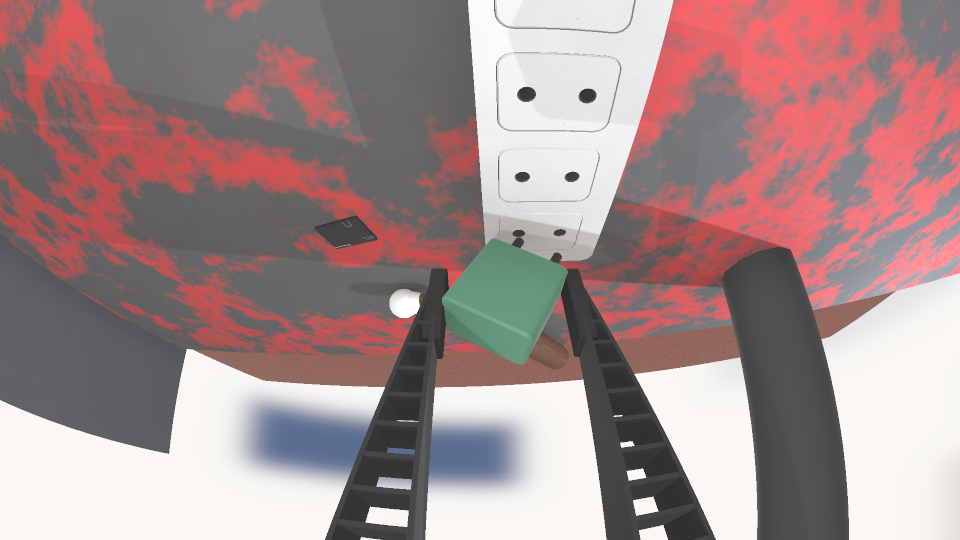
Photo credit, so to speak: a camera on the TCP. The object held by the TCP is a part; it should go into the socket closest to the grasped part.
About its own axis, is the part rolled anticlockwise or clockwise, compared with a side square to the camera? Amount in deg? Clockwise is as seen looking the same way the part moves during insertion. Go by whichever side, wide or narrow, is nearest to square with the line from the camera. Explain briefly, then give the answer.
Across its leading end, its midline runs from [516, 239] to [562, 257]
Square to the camera, that would run from [517, 234] to [559, 261]
So it's rolled about 15° anticlockwise
Answer: Anticlockwise, 15 degrees

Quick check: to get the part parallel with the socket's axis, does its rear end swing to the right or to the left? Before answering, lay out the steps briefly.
Leading end at [538, 248]
50 mm back along its center line: [489, 324]
If it were straight, that would be at [547, 354]
The difference has a component of 53.6 px to the left
At about 2.6 px/mm, that's 53.6 / 2.6 = 20.6 mm
Its rear end leans asin(20.6 / 50) = 24° that way, so its leading end points to the right
Answer: Right

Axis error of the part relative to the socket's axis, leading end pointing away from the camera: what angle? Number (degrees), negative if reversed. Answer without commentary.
23

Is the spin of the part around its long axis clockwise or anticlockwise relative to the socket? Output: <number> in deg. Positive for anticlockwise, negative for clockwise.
-3

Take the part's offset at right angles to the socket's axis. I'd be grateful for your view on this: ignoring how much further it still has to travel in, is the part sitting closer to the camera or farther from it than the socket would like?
farther

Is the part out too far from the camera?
Yes
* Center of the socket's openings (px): [539, 233]
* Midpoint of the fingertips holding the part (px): [505, 279]
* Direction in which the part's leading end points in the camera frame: [0.47, -0.60, 0.65]
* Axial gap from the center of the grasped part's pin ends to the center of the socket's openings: 5.6 mm
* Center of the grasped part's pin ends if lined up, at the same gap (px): [540, 243]
